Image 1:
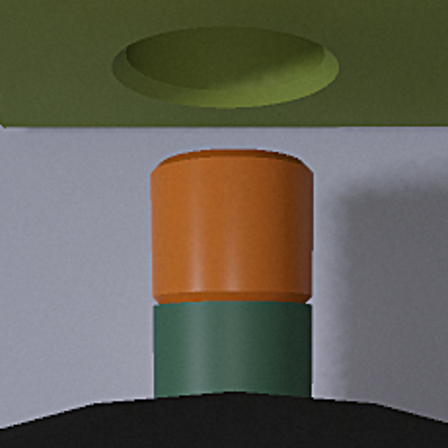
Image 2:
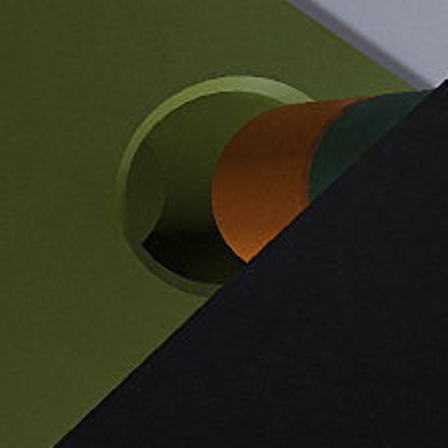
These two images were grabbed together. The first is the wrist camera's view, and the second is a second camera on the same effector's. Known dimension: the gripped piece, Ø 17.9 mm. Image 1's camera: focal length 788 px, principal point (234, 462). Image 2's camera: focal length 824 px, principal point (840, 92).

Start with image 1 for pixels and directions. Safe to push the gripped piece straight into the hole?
Yes. It's lined up and straight, so guide it straight in.
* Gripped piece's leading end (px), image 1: (231, 167)
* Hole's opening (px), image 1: (225, 72)
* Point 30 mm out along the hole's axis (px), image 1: (226, 351)
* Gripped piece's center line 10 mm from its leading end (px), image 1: (232, 261)
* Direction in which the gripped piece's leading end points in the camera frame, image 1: [-0.01, -0.99, -0.13]
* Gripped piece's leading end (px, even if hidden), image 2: (299, 188)
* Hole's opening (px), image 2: (248, 186)
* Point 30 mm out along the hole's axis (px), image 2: (445, 177)
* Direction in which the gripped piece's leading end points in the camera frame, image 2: [-0.91, 0.07, 0.40]
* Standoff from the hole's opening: 10 mm
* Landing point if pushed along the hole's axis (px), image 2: (238, 191)
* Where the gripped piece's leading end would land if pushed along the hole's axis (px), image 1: (231, 69)
